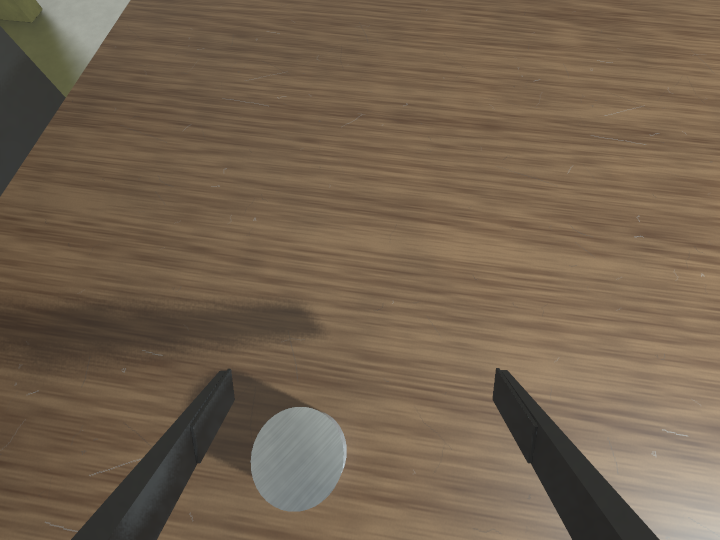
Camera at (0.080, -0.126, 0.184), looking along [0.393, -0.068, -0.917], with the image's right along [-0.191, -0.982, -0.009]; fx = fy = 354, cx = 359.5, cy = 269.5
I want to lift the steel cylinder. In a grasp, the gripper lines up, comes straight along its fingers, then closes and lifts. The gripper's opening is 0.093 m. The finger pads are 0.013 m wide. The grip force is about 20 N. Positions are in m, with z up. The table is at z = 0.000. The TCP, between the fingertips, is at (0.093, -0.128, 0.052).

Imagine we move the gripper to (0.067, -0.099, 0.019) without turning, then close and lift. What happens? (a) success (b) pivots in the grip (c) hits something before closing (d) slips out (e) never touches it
a

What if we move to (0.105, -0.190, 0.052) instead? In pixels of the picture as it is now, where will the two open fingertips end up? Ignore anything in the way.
(393, 320) and (638, 320)

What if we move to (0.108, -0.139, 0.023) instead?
(278, 351) and (485, 350)

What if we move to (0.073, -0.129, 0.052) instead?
(240, 443) and (518, 443)

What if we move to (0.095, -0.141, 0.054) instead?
(268, 370) and (530, 370)

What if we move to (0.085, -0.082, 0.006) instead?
(167, 433) and (370, 433)
